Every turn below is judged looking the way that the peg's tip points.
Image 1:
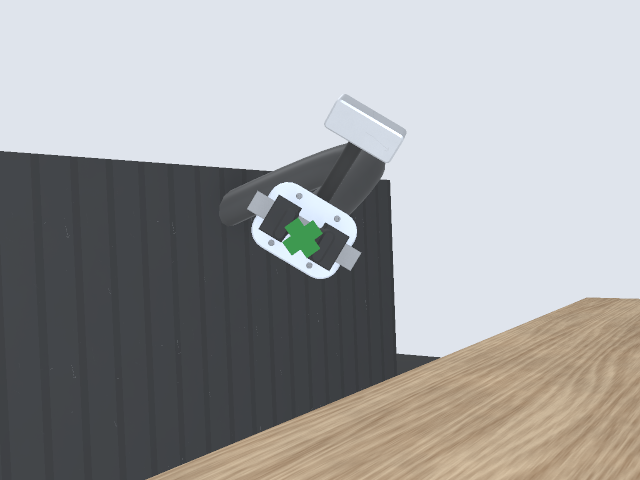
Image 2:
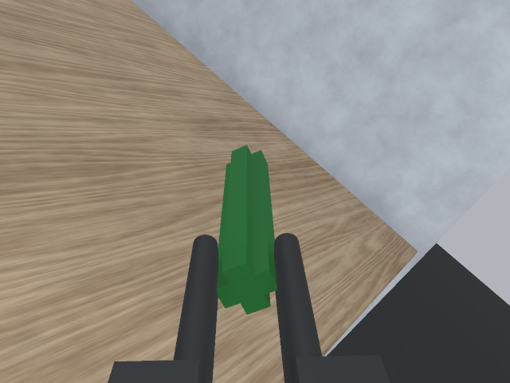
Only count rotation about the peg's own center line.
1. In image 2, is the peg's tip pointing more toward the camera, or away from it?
away

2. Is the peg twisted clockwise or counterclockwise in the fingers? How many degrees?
counterclockwise, 24°
